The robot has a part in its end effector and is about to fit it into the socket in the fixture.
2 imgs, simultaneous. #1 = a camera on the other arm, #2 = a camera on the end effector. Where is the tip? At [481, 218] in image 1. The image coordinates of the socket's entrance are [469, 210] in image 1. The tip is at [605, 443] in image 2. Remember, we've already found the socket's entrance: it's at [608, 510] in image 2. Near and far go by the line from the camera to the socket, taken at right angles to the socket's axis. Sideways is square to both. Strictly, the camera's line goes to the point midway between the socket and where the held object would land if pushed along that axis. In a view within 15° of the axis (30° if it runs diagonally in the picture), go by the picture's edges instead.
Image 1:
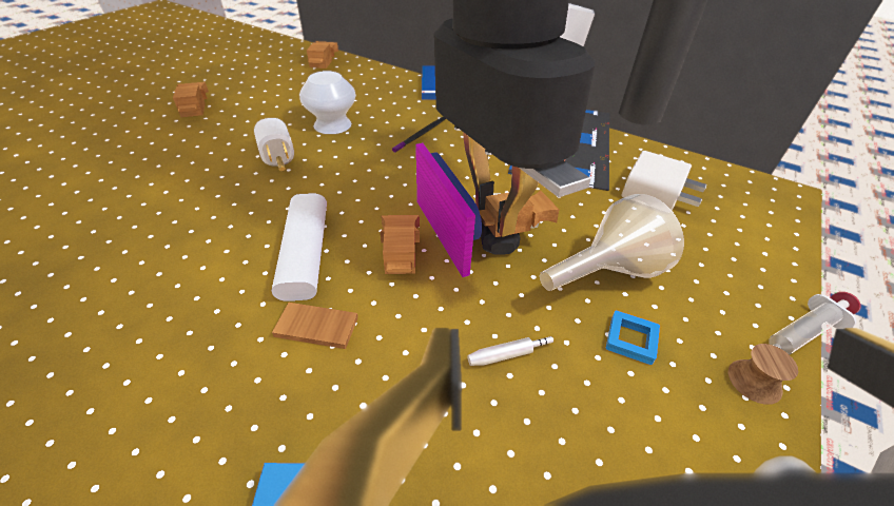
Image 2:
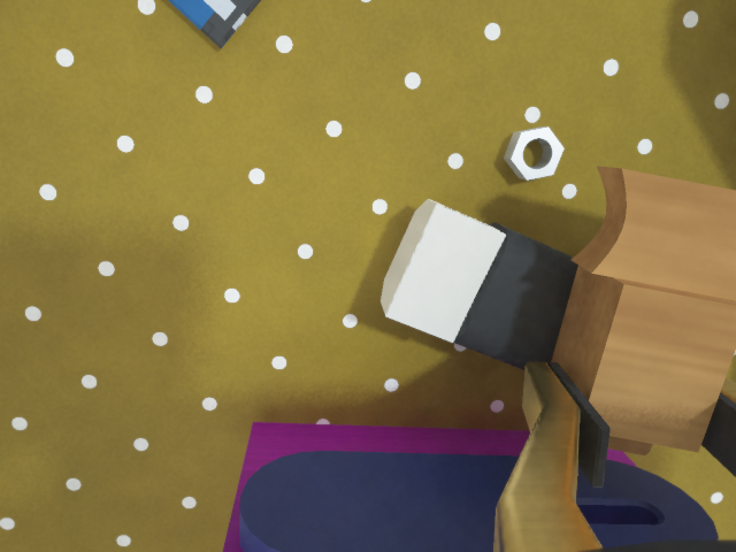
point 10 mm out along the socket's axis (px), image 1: [483, 207]
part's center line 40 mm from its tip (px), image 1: [537, 208]
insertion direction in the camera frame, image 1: [-0.92, 0.25, -0.30]
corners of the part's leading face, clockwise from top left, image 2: [562, 431], [641, 446], [649, 456], [567, 441]
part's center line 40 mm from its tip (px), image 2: [672, 232]
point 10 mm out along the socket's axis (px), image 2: [619, 459]
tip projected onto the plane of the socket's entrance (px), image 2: [596, 483]
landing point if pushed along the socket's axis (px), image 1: [469, 221]
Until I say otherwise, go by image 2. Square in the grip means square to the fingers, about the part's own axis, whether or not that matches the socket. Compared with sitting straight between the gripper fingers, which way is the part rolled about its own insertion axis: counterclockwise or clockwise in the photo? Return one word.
clockwise
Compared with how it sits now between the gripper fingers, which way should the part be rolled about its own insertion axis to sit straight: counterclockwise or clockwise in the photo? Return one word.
counterclockwise
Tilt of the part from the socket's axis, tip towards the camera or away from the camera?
towards
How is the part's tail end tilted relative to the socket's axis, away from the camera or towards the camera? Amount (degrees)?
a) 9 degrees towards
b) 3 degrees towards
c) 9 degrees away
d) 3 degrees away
d
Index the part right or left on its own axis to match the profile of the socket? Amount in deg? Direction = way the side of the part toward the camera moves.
right, 7 degrees
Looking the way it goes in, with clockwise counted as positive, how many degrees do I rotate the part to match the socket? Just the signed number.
-7
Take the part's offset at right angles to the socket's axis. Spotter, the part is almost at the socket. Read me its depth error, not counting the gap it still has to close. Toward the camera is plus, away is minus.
-7.2 mm
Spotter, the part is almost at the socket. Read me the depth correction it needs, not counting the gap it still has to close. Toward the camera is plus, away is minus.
+7.2 mm
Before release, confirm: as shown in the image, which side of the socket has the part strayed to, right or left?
Left
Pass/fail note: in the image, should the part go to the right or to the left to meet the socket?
To the right
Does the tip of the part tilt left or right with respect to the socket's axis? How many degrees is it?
left, 5 degrees
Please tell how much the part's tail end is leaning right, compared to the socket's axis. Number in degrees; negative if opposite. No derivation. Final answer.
5
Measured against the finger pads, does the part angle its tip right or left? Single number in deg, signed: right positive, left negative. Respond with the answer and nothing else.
-11
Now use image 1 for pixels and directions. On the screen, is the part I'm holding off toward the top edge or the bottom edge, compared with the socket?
bottom
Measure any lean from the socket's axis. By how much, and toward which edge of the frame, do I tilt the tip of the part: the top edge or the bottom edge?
4° toward the bottom edge
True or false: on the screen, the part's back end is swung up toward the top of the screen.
False
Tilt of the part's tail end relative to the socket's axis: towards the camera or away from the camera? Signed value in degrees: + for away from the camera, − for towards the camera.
-4
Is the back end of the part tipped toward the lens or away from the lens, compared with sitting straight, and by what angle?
Toward the lens, 4°
